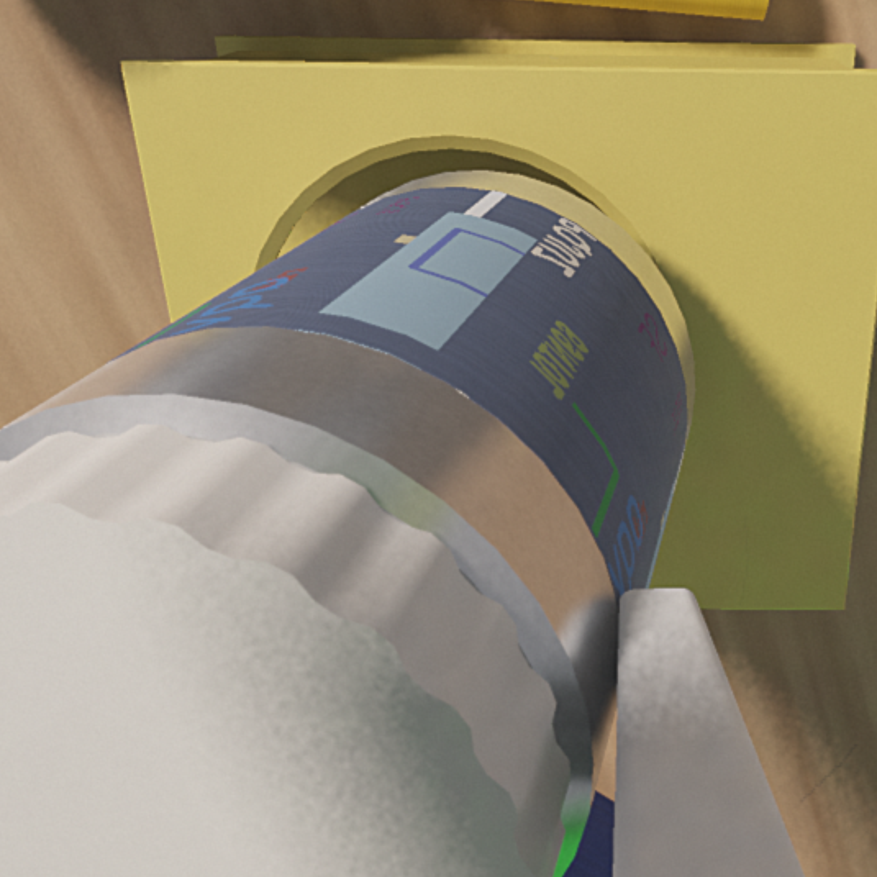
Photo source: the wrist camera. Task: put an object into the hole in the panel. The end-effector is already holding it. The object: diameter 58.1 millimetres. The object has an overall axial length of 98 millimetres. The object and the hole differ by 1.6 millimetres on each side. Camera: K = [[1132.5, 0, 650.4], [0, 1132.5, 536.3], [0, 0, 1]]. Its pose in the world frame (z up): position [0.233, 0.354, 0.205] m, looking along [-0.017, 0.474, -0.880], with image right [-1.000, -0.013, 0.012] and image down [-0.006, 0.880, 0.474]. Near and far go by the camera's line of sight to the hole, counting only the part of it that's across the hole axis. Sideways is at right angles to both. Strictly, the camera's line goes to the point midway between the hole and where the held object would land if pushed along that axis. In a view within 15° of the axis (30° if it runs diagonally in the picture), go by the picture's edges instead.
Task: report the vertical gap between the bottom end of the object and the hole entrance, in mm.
6

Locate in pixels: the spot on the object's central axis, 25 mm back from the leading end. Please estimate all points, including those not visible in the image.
(449, 441)

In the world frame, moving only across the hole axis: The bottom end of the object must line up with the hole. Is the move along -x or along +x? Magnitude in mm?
6 mm +x

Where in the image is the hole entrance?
(464, 361)

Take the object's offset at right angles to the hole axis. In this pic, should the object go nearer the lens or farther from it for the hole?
Farther

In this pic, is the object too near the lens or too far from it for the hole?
Too near

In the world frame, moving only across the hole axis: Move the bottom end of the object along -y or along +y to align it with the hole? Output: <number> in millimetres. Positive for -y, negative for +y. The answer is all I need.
0

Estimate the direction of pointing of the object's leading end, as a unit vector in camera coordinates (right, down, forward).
[0.13, -0.47, 0.87]

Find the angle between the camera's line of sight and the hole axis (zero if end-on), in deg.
21

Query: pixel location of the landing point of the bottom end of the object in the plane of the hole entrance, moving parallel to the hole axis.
(503, 358)

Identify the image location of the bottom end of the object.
(498, 373)

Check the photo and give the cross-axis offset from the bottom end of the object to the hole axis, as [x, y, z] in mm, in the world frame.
[5.8, 0.5, 0.0]

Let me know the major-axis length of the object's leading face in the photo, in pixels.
377

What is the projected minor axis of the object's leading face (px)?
336

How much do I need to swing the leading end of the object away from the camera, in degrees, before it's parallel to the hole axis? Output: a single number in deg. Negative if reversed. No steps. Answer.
3

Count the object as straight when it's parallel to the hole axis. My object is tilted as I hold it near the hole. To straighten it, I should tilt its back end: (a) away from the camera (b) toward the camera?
b

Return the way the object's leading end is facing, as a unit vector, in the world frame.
[-0.14, 0.00, -0.99]

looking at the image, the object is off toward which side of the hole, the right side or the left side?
the right side

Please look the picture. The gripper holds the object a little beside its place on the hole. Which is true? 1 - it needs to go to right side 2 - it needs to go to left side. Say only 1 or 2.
2

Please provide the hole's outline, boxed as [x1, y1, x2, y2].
[259, 152, 665, 538]

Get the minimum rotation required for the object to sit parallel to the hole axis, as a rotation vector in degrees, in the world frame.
[0, -8, 0]

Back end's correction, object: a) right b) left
a
